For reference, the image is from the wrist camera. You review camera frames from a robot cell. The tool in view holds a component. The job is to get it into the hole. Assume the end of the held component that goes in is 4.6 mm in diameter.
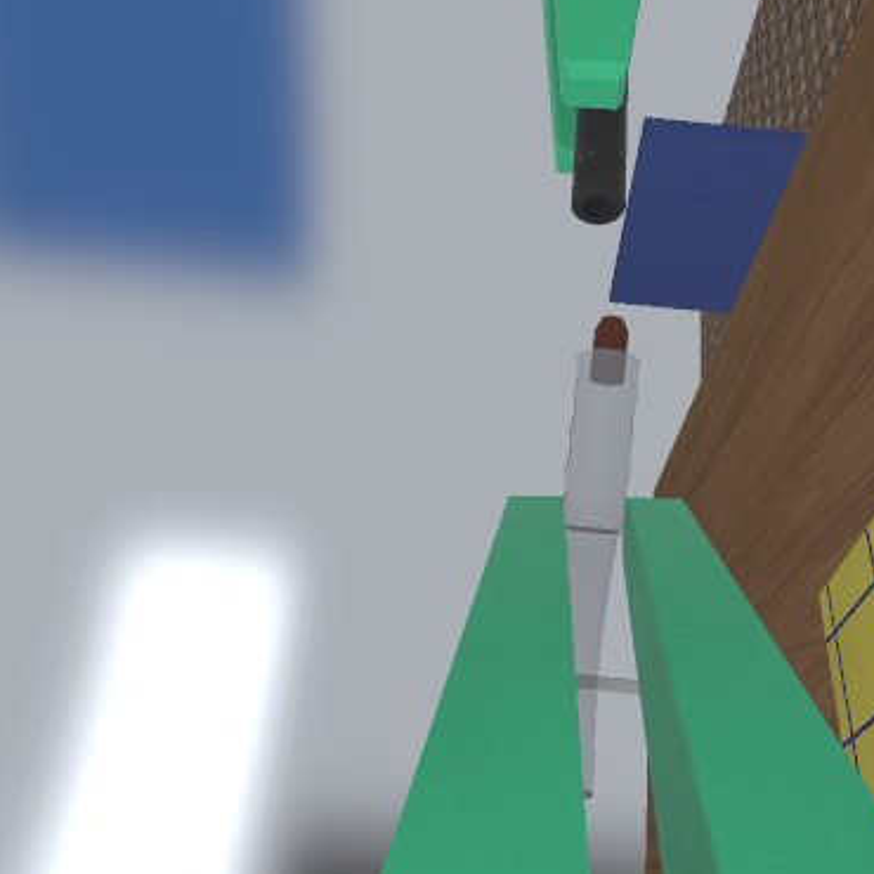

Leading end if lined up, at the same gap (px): [593, 336]
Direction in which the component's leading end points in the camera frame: [0.11, -0.98, 0.17]
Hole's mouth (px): [598, 208]
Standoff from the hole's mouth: 22.5 mm
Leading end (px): [612, 319]
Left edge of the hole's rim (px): [581, 208]
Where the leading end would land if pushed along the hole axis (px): [616, 188]

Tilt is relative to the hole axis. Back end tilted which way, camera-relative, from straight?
Away from the camera.
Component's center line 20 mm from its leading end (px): [598, 465]

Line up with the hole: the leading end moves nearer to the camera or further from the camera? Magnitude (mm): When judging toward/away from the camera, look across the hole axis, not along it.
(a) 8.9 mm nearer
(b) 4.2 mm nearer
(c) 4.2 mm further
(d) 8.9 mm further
c

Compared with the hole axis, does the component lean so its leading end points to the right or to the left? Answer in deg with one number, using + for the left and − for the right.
-4

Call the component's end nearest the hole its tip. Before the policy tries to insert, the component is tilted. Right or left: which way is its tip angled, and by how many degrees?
Right, 4 degrees
